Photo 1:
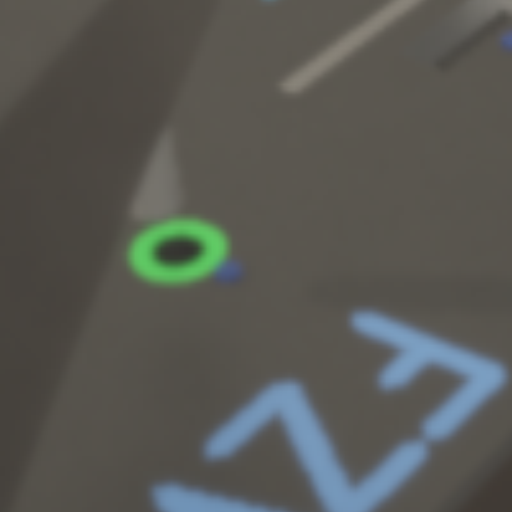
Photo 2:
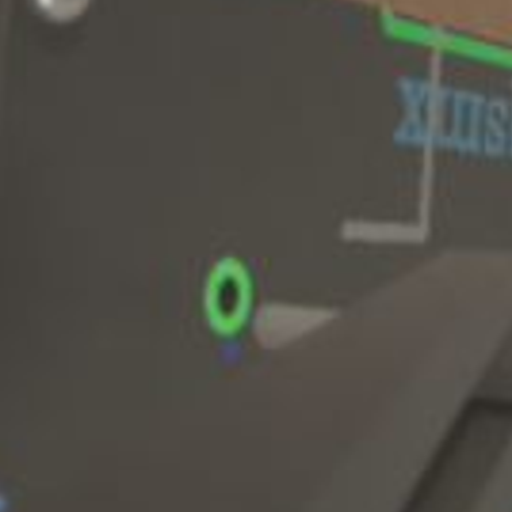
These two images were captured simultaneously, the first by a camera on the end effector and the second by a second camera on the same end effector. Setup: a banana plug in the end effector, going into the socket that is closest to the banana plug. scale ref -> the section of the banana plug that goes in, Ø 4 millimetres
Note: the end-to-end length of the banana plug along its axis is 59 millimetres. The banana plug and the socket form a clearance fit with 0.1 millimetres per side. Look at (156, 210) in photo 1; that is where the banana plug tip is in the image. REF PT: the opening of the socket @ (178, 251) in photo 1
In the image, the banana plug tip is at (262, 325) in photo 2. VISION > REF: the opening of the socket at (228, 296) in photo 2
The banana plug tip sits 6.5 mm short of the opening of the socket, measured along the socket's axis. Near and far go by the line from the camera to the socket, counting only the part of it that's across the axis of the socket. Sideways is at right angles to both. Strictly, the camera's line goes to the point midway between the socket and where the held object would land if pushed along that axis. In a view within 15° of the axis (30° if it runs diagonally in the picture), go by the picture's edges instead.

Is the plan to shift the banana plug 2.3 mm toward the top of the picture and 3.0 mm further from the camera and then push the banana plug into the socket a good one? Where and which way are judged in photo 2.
Yes. It's already straight, so go ahead.
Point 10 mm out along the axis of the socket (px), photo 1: (157, 138)
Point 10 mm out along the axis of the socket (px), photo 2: (312, 305)
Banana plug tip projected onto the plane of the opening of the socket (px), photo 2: (207, 318)
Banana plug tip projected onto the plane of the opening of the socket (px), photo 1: (170, 283)
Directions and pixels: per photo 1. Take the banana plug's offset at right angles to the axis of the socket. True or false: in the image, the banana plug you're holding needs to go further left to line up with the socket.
False
